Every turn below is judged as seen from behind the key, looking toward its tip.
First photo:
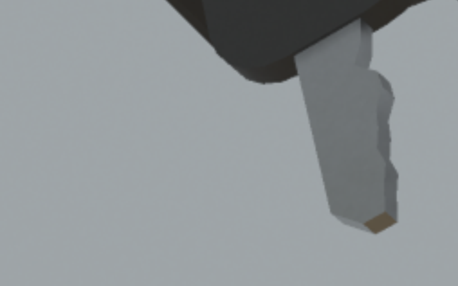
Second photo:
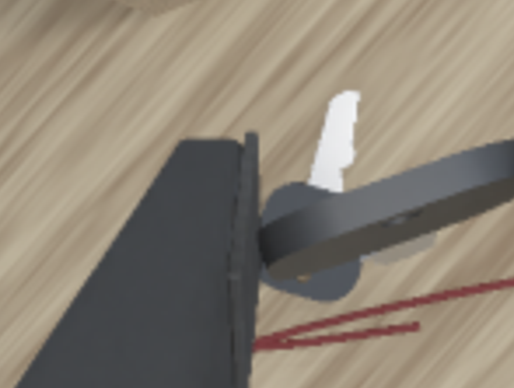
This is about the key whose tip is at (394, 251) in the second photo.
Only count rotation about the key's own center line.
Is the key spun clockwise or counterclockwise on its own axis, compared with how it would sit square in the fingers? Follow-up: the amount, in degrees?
Counterclockwise, 20°
